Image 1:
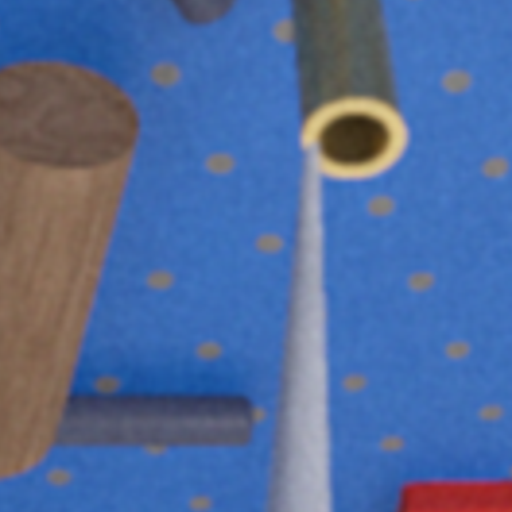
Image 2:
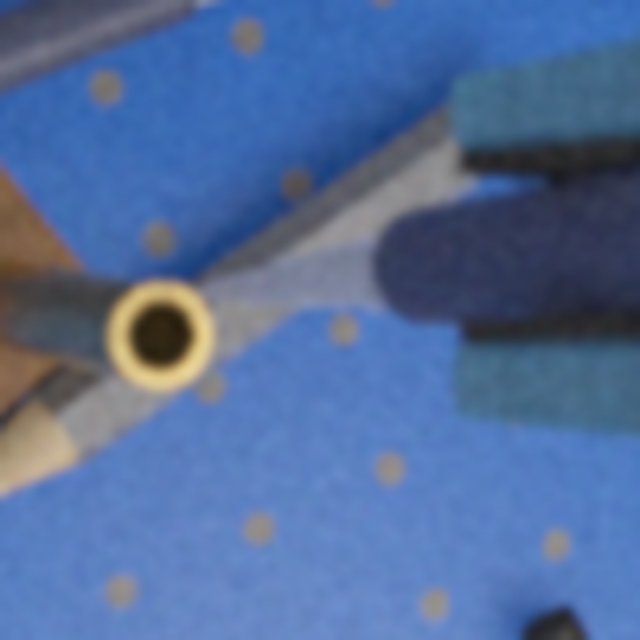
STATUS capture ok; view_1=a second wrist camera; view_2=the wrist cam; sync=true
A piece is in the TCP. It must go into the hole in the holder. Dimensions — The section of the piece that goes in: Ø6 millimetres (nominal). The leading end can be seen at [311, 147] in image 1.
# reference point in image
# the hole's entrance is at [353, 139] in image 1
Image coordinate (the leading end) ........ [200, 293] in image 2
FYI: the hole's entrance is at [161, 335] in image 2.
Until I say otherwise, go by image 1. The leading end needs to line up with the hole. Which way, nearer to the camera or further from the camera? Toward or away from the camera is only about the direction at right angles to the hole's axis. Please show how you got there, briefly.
Image 1: leading end at [311, 147], hole at [353, 139]
Image 2: leading end at [200, 293], hole at [161, 335]
Let g be the gap along the axis, d the offset away from image 1's camera, and s the offset to the right in image 1
s ≈ -3.7 mm
In image 1 it looks 0.2 mm out along the axis: 0.66 g + 0.75 d + 0.02 s = 0.2
In image 2 it looks 2.5 mm out along the axis: 0.36 g - 0.9 d + 0.25 s = 2.5
Solving: g = 3.3 mm, d = -2.5 mm
=> further

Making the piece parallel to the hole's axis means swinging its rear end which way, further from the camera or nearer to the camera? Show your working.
Leading end at [311, 147]
30 mm back along its center line: [299, 449]
If it were straight, that would be at [337, 425]
The difference has a component of 22.2 px further from the camera
At about 8.8 px/mm, that's 22.2 / 8.8 = 2.5 mm
Its rear end leans asin(2.5 / 30) = 5° that way, so its leading end points nearer to the camera
=> nearer
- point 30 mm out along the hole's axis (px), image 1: [388, 405]
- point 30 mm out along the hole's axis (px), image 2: [300, 364]
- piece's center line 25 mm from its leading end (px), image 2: [291, 282]
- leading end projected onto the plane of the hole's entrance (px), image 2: [186, 291]
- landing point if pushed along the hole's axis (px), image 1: [309, 123]

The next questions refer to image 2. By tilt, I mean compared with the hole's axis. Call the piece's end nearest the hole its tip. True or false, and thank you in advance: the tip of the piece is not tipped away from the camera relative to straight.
False

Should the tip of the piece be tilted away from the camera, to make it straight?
No

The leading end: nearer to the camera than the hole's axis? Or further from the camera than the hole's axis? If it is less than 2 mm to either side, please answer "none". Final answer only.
none
